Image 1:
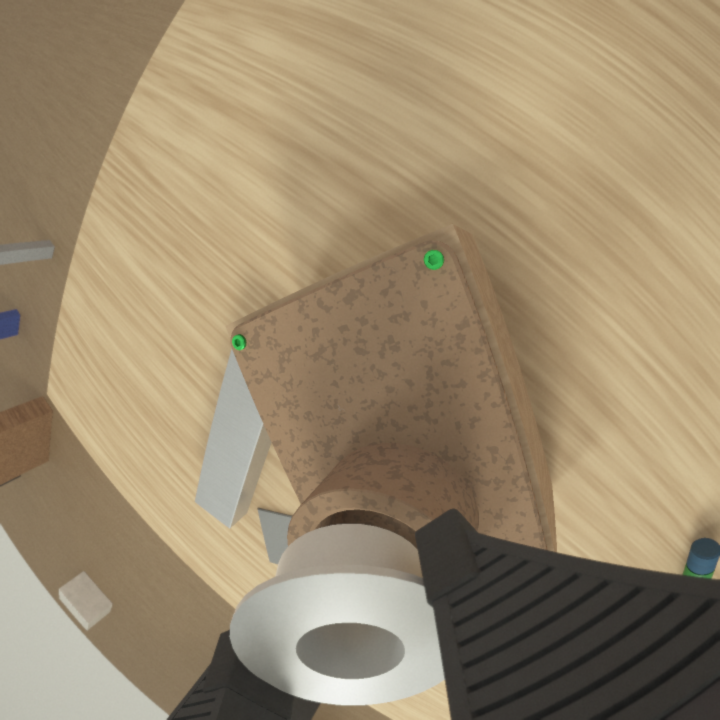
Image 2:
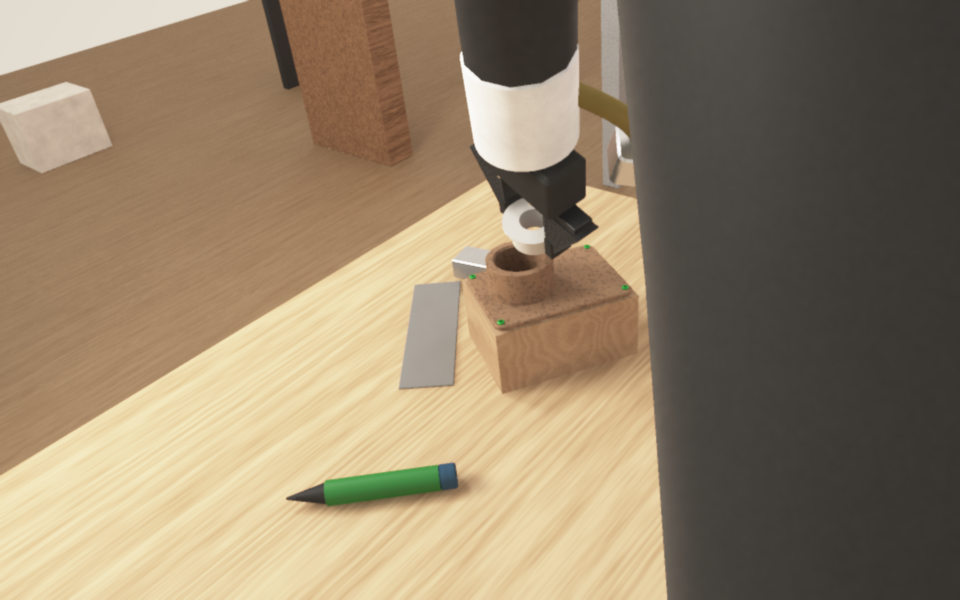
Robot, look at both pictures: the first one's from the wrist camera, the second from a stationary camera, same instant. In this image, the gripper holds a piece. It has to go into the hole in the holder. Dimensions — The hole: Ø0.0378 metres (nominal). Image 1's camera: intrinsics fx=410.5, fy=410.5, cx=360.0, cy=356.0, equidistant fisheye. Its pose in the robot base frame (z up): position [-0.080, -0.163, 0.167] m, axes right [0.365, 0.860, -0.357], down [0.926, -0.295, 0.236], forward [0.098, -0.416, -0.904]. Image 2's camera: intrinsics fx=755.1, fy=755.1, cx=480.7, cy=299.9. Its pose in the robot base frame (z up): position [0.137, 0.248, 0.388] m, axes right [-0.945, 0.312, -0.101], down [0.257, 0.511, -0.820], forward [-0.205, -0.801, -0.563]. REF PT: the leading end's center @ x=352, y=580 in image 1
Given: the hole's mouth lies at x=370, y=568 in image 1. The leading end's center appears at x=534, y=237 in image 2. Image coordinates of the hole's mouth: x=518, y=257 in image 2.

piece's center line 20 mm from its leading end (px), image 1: x=350, y=652
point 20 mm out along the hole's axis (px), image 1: x=341, y=620
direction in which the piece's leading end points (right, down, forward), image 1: [0.00, -0.24, 0.97]
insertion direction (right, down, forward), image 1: [0.36, -0.24, 0.90]
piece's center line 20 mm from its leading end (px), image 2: x=532, y=219
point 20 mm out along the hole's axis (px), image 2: x=517, y=234
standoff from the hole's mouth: 17.8 mm
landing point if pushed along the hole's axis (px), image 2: x=535, y=257
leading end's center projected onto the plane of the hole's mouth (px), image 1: x=378, y=534
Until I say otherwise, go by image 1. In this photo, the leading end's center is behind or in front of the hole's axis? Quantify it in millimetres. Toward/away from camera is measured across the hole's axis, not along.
in front, 12.8 mm
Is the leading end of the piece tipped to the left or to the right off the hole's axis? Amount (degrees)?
left, 19 deg
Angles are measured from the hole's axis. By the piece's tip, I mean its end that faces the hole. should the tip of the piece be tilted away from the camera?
no
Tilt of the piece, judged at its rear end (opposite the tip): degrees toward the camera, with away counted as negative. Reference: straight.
8°
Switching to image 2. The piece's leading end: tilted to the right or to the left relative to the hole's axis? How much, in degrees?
right, 1 deg
